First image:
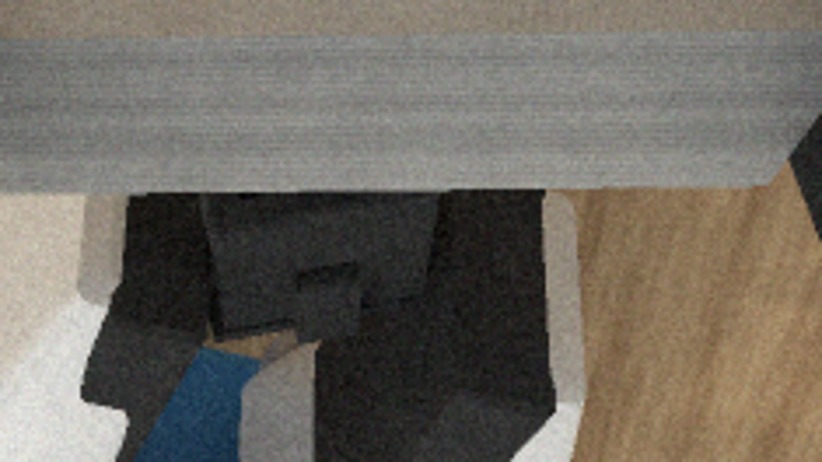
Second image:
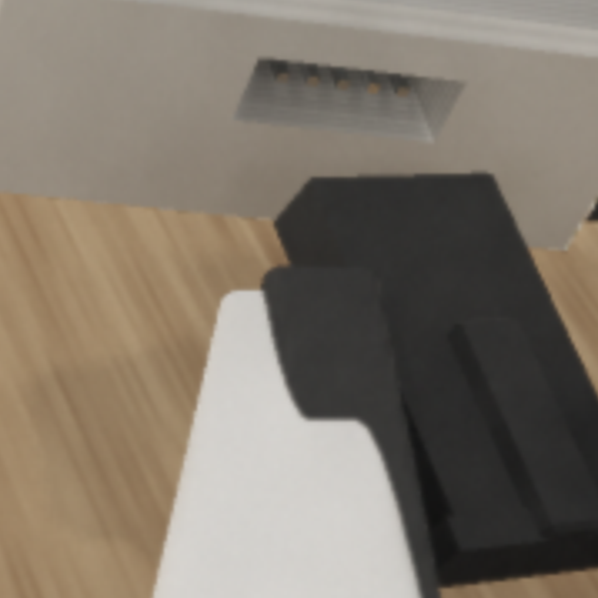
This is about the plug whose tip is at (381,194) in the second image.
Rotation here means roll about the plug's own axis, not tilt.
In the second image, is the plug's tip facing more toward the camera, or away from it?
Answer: Away
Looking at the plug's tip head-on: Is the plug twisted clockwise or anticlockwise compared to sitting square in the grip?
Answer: Anticlockwise
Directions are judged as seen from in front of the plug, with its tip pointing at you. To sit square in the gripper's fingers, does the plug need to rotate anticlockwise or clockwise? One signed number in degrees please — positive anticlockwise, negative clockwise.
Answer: -19
